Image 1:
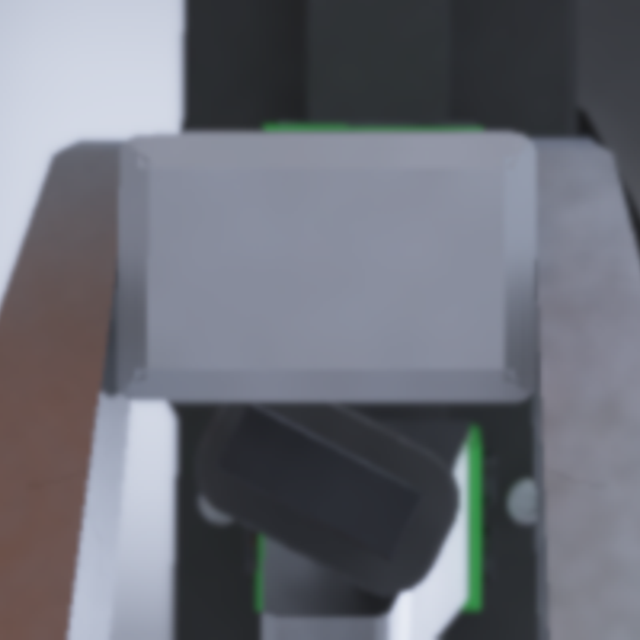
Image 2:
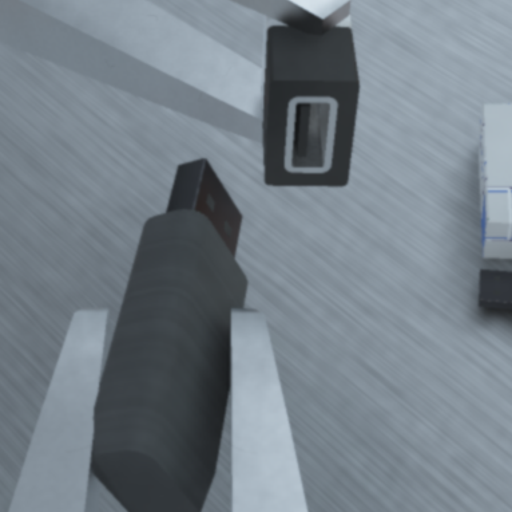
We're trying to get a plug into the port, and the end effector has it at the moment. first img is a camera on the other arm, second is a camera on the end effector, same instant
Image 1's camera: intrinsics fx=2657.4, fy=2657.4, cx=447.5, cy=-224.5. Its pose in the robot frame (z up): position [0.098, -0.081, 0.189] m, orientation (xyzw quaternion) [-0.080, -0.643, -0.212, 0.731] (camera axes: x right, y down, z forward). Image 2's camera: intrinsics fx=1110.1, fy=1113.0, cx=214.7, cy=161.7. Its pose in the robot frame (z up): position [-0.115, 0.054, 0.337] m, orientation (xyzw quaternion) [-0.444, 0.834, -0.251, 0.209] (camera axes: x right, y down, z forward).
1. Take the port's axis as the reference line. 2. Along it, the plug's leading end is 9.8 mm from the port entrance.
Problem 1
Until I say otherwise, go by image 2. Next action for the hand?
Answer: Tilt the plug's back end 8° right, pivoting on its tip. Turn it 27° clockwise, as seen from its back end. Move the plug 14.4 mm right and 0.9 mm towards the camera. Then slide it straight in.
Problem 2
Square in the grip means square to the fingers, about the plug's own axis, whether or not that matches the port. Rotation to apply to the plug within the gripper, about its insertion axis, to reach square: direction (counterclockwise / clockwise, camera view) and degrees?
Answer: clockwise, 27°
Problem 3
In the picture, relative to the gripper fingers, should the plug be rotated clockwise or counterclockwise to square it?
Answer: It should be rotated clockwise.
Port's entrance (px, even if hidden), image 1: (345, 244)
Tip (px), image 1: (319, 480)
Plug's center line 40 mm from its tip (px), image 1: (339, 487)
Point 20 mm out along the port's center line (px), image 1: (357, 229)
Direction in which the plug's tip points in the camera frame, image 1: [0.01, -0.27, -0.96]
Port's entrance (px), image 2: (310, 135)
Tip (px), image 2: (211, 190)
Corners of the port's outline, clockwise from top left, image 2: (295, 102), (330, 102), (324, 167), (291, 167)
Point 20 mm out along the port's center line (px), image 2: (318, 235)
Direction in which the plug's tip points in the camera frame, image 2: [0.15, -0.67, 0.73]
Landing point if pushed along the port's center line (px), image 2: (211, 143)
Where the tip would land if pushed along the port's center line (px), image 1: (311, 504)
